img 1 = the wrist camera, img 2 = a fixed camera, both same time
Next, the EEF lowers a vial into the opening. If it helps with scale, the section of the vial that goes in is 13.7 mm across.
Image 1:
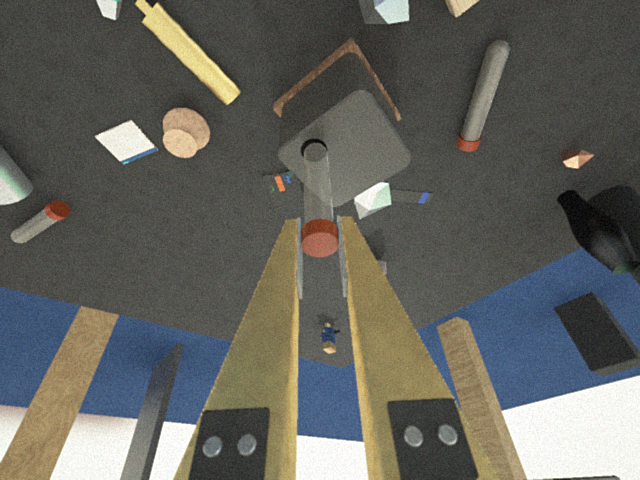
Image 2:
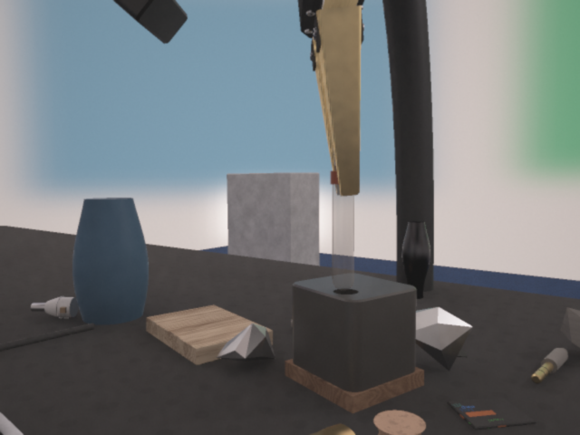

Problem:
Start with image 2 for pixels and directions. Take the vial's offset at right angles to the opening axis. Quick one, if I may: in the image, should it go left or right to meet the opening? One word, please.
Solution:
right
